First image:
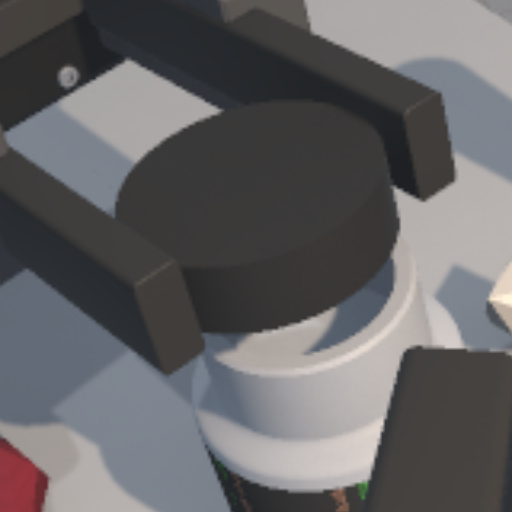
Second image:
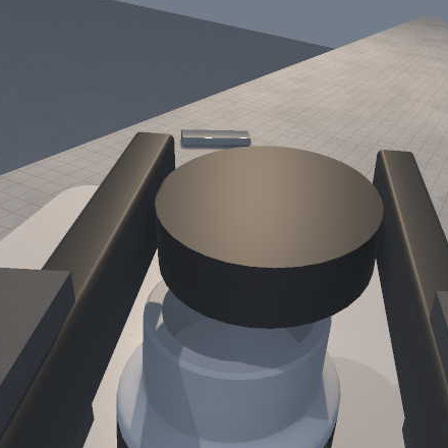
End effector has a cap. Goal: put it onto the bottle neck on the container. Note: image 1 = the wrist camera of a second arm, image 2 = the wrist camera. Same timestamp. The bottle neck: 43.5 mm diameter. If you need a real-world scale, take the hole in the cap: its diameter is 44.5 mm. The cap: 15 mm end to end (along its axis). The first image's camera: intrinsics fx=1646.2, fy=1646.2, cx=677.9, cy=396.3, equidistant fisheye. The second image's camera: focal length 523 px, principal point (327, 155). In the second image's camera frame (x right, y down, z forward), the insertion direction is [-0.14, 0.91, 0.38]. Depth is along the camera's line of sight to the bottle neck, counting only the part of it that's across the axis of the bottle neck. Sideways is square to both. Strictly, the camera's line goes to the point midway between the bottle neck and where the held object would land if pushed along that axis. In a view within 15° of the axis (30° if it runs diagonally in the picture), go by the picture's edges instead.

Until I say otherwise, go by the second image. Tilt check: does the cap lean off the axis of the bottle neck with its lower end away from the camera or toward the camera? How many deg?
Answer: away, 4°
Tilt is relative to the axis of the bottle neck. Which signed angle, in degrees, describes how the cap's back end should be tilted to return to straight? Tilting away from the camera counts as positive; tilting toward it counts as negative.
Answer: +4°
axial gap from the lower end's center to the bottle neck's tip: 14.9 mm
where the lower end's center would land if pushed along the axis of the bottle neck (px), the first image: (284, 304)
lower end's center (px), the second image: (269, 250)
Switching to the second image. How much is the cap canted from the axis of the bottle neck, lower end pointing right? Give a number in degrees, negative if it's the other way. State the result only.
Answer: 3
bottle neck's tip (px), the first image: (301, 286)
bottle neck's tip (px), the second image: (241, 304)
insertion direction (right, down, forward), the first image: [0.04, 0.66, 0.75]
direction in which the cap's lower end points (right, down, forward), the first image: [0.07, 0.72, 0.69]
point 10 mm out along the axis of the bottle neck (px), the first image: (289, 246)
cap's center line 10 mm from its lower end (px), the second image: (271, 213)
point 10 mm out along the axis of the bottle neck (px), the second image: (244, 269)
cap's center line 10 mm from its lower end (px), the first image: (254, 200)
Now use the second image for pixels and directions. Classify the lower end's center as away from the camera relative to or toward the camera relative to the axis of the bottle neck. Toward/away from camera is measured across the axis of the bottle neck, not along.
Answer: away
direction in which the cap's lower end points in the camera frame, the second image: [-0.10, 0.89, 0.45]
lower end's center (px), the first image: (267, 245)
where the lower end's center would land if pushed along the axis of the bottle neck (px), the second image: (262, 303)
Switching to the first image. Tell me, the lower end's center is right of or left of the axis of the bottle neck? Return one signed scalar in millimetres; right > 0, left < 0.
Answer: -3.9
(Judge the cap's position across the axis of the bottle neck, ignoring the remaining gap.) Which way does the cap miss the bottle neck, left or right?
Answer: left
